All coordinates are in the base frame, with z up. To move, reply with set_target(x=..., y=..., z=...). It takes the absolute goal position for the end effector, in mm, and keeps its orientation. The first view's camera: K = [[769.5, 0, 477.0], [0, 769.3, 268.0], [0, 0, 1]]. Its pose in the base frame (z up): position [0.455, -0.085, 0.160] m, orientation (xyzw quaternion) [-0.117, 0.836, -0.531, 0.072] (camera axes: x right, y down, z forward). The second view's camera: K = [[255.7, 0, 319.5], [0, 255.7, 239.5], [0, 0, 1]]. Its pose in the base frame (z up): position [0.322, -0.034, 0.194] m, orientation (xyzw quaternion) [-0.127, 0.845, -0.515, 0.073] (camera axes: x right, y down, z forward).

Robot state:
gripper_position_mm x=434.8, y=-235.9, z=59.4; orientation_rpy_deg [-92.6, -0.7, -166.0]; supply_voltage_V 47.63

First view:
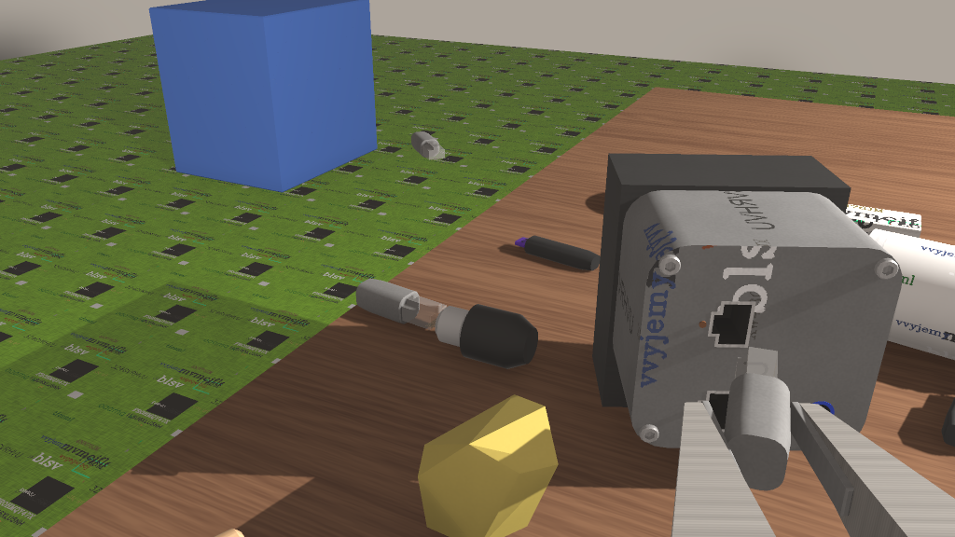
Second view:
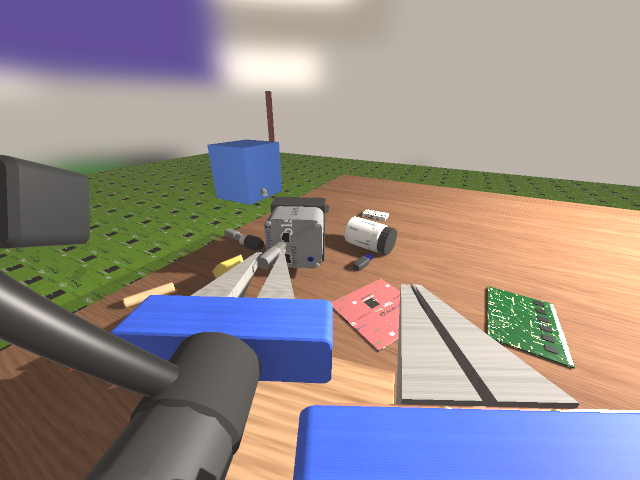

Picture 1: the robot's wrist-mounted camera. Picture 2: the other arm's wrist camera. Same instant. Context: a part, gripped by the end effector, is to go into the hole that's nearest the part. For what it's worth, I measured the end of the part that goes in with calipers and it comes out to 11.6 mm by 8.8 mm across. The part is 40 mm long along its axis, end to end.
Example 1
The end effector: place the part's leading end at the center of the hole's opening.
set_target(x=440.3, y=-257.8, z=59.2)
